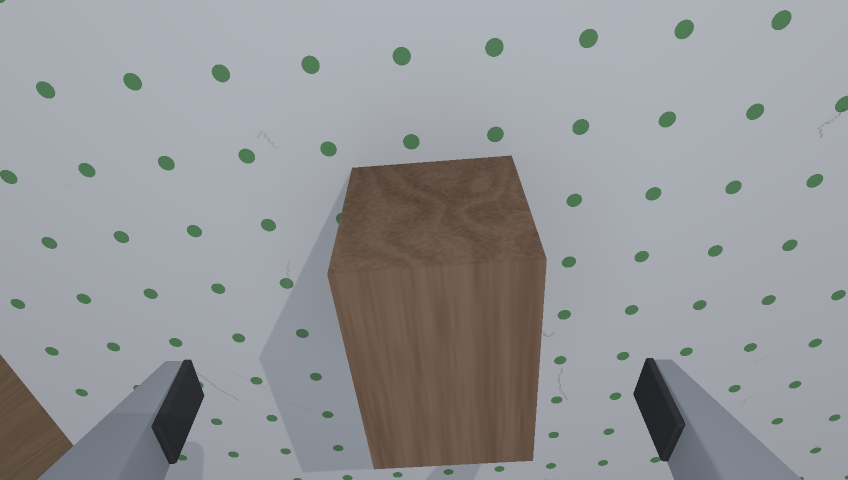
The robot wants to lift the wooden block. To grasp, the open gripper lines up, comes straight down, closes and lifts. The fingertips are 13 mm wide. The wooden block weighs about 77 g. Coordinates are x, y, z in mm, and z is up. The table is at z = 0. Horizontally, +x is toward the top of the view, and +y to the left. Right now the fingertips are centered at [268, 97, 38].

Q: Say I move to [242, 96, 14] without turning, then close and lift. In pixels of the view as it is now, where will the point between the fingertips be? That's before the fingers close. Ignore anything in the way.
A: [425, 372]

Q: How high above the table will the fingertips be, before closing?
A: 14 mm

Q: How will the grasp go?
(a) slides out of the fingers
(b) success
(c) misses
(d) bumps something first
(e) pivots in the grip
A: b

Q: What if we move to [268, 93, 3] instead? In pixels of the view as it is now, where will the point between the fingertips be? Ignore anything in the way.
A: [434, 286]
